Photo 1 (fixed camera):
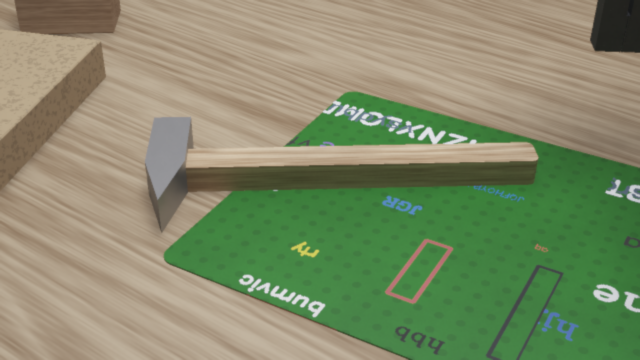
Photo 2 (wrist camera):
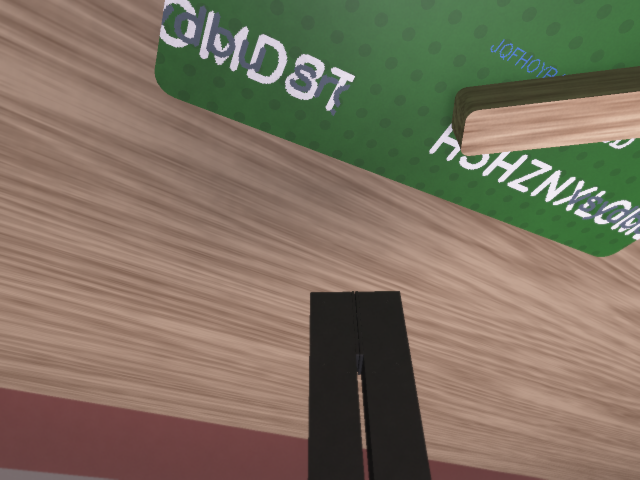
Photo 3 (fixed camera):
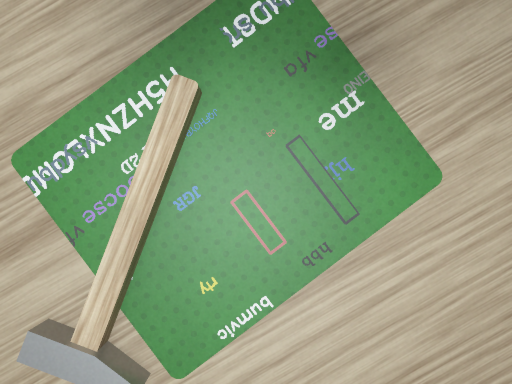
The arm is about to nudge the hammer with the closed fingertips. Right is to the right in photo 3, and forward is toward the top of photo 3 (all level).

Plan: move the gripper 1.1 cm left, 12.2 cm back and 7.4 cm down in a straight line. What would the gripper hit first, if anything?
The hammer
